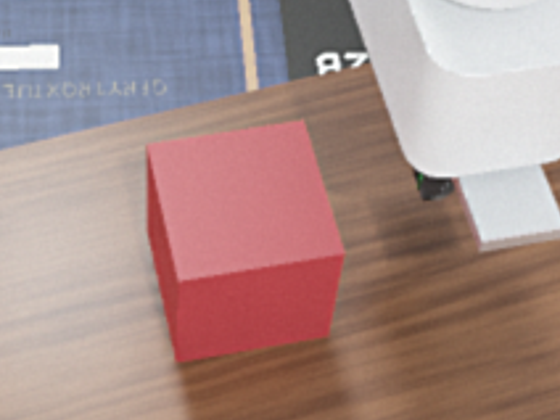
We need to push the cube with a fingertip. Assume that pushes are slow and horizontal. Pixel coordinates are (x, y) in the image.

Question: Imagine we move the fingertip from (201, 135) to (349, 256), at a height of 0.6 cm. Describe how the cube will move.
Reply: It slides, and turns clockwise by about 50° (seen from above).
